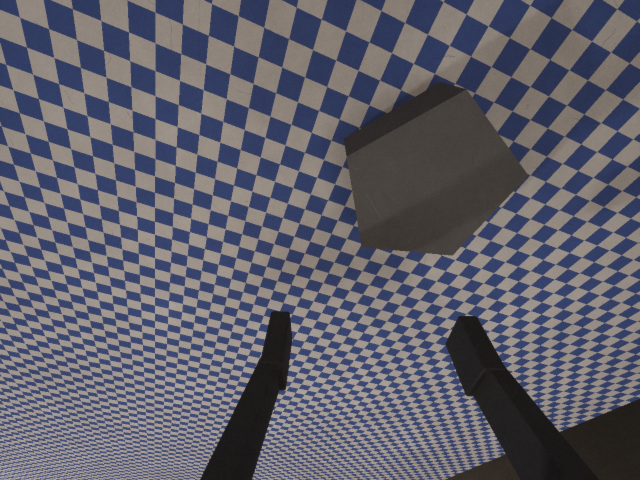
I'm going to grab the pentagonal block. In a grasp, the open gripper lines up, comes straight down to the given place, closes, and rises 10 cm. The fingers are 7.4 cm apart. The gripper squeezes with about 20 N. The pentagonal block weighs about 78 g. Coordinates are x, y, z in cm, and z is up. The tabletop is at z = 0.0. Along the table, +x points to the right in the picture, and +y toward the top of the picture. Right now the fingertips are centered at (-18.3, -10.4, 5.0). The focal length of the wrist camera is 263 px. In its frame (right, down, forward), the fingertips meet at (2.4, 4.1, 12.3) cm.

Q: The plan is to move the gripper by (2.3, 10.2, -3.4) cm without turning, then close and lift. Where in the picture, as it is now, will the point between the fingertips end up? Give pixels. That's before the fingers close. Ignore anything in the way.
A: (458, 60)

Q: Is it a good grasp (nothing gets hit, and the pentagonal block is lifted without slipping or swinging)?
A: No.
